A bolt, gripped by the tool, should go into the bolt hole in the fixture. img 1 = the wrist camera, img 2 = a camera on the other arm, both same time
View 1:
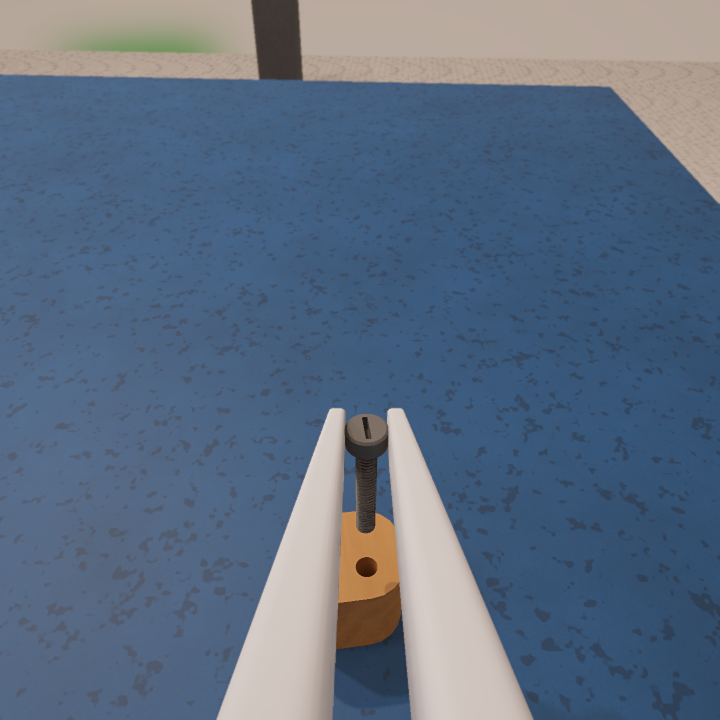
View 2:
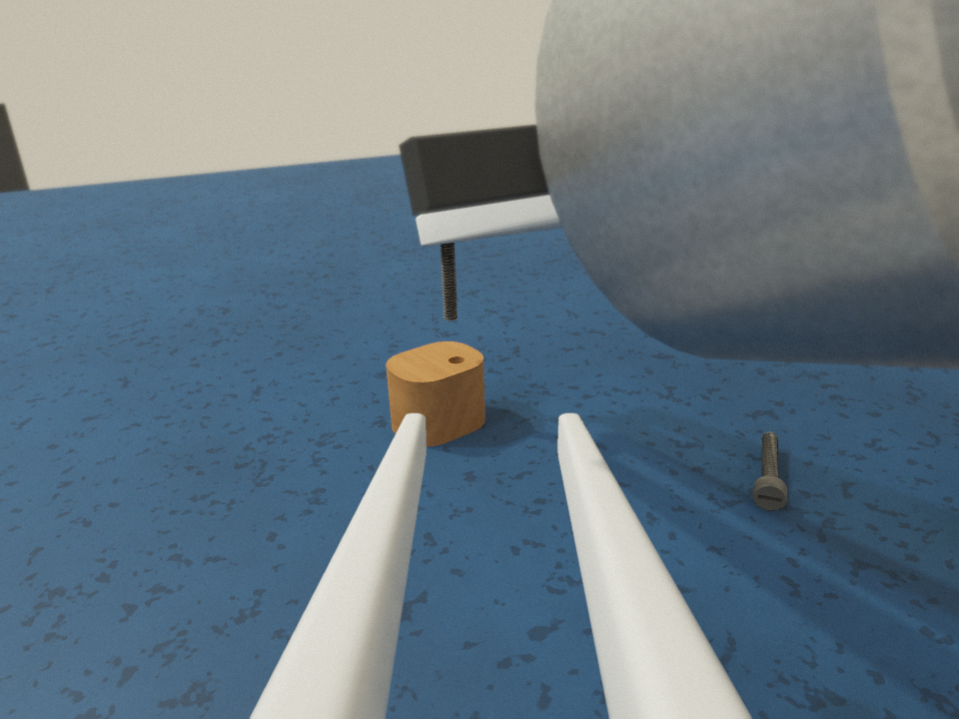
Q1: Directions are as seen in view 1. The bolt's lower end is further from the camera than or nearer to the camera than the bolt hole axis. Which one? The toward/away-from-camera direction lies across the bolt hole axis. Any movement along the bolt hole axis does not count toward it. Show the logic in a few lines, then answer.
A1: View 1: lower end at (365, 525), bolt hole at (366, 566)
View 2: lower end at (450, 318), bolt hole at (456, 360)
Let g be the gap along the axis, d the offset away from view 1's camera, and s the offset to the right in view 1
s ≈ -0.4 mm
In view 1 it looks 9.8 mm out along the axis: 0.52 g + 0.86 d = 9.8
In view 2 it looks 14.5 mm out along the axis: 0.9 g + 0.39 d + 0.18 s = 14.5
Solving: g = 15.2 mm, d = 2.2 mm
Final answer: Further
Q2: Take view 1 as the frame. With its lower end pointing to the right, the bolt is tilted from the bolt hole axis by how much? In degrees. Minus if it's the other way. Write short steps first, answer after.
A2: Lower end at (365, 525)
30 mm back along its center line: (366, 444)
If it were straight, that would be at (366, 444)
The difference has a component of 0.0 px to the left
At about 4.56 px/mm, that's 0.0 / 4.56 = 0.0 mm
Its rear end leans asin(0.0 / 30) = 0° that way
Final answer: 0
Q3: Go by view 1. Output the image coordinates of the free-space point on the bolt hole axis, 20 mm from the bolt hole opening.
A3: (367, 522)
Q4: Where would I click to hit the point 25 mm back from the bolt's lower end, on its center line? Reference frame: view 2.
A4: (447, 248)
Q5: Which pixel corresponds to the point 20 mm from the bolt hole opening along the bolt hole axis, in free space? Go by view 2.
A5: (454, 307)
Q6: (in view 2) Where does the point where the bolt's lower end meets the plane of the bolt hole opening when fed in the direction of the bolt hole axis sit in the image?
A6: (452, 357)
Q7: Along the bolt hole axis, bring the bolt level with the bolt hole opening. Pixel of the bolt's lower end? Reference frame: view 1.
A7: (365, 559)
